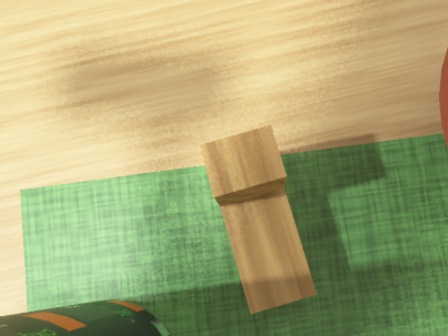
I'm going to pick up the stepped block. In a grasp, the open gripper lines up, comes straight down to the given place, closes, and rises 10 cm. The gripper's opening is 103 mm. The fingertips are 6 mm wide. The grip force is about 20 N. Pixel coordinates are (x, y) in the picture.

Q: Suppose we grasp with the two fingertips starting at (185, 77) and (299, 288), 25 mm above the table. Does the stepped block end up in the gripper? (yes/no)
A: yes
